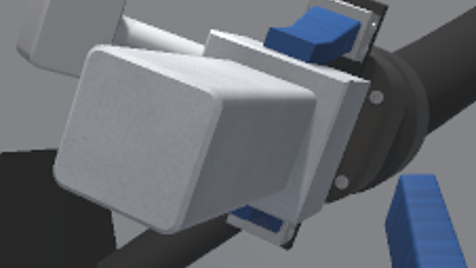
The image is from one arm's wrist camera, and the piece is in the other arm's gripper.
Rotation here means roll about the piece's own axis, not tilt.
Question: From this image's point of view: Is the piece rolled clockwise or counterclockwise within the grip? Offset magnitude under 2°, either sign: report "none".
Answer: none

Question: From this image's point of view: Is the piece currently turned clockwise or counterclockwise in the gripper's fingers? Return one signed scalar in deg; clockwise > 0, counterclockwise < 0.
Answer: -1
